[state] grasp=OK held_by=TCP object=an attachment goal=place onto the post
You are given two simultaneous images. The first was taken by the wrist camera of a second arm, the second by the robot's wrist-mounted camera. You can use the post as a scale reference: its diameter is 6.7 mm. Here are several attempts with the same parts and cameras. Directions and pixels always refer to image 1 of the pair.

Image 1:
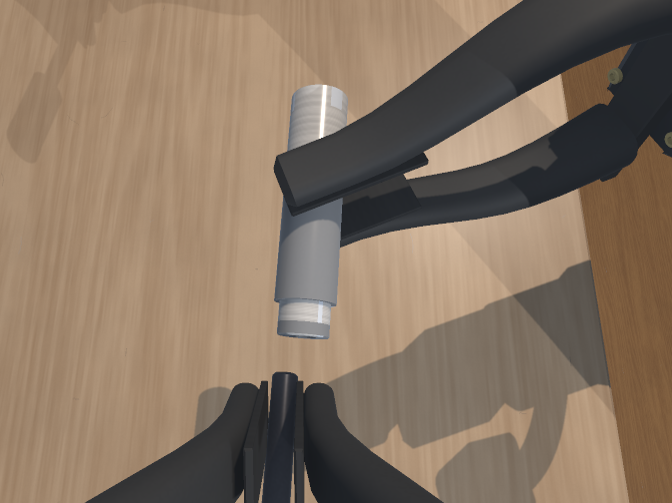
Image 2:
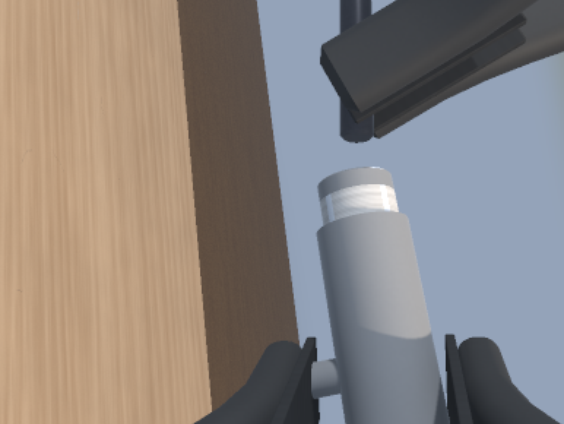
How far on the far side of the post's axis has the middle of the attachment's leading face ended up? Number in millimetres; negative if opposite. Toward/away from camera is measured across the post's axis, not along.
-0.4
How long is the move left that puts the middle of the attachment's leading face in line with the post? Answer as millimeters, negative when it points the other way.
3.9
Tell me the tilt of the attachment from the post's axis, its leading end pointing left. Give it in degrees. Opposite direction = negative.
0
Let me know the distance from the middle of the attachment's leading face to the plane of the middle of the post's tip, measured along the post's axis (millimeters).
9.8 mm

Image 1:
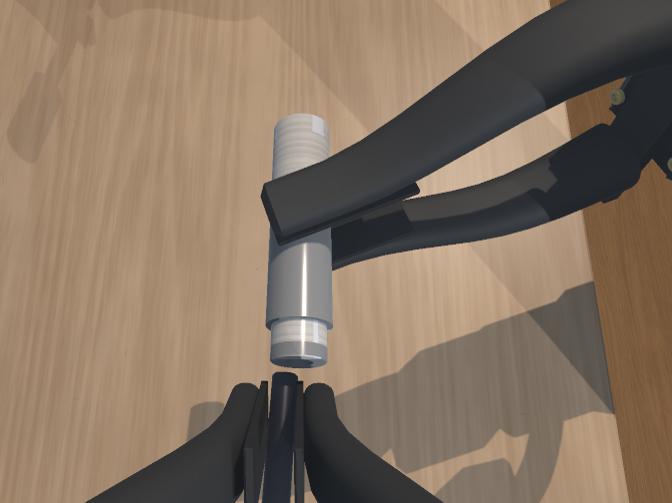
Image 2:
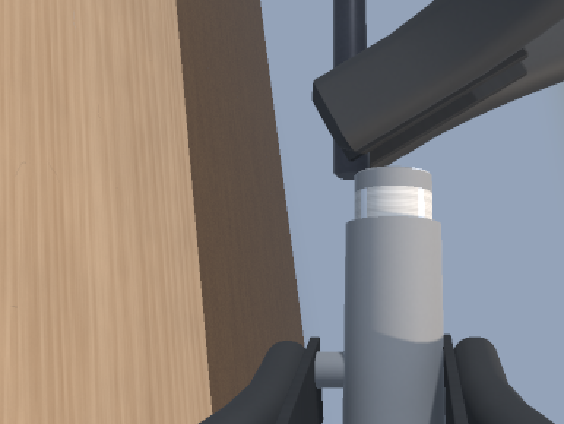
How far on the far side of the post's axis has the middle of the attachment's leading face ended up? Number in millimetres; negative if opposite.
-8.7
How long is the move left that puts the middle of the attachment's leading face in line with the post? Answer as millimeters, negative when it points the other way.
3.1
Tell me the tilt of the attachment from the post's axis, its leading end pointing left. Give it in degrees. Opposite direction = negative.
-3
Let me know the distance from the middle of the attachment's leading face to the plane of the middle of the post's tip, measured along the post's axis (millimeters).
1.5 mm

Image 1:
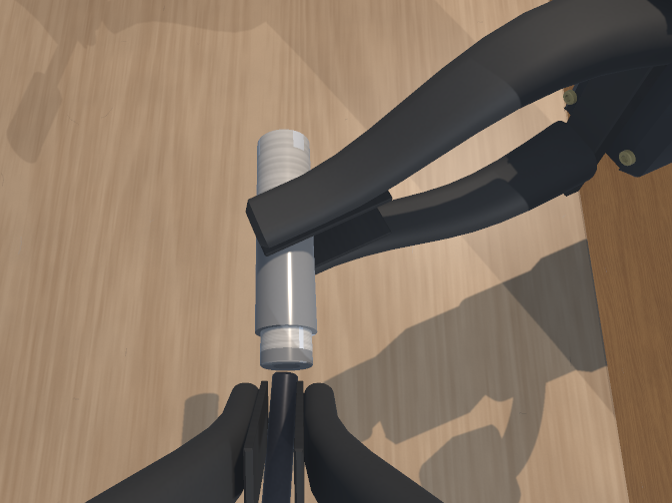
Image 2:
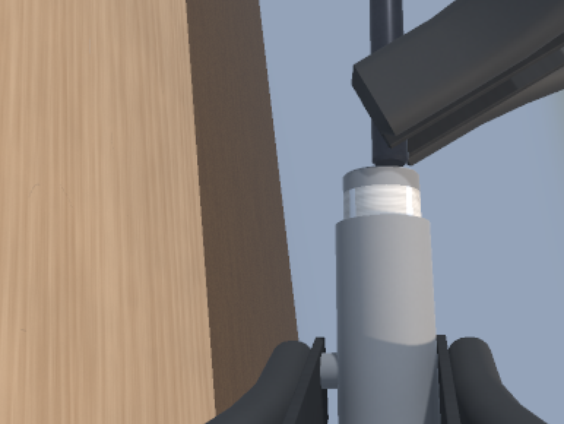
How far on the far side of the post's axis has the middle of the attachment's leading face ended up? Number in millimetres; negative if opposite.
1.7
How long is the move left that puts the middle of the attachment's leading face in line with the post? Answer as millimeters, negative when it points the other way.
0.1
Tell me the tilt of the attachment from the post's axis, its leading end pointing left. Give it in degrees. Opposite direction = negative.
-5
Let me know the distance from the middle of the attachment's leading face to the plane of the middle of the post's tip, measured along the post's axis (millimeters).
2.1 mm

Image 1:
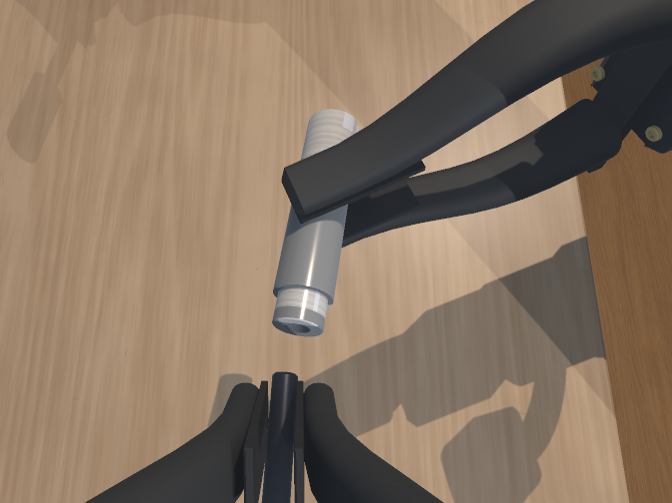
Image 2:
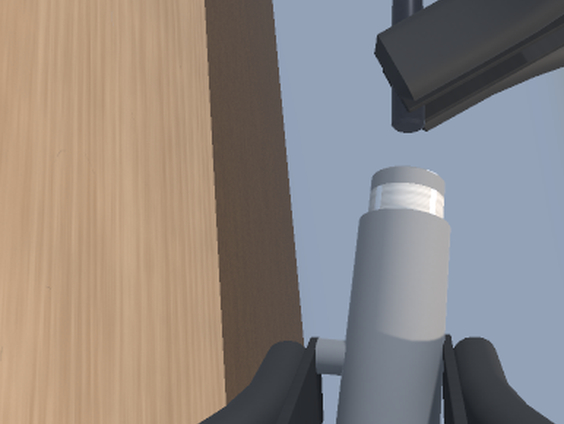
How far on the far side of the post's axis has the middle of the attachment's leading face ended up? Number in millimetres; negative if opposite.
-0.5
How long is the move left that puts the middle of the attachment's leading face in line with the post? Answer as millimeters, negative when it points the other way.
2.3
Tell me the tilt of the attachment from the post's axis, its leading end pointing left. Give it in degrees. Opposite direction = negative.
6
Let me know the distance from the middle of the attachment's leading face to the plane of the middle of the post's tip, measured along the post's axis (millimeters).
12.0 mm
